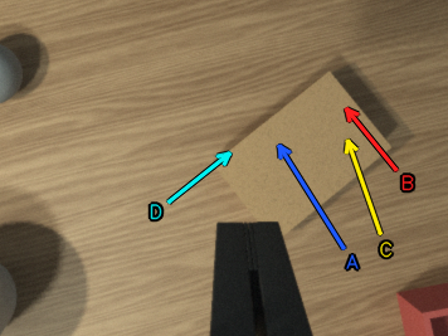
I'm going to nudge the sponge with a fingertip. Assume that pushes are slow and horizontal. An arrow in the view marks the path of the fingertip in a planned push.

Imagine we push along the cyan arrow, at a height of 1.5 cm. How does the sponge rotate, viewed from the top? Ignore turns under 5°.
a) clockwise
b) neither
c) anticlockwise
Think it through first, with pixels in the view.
The push goes from (169, 201) to (229, 153).
In the view, it goes mostly right.
The center of mass is at (298, 155).
The push's line passes above the center of mass.
Pushing right, above the center of mass, turns it clockwise.
Answer: a
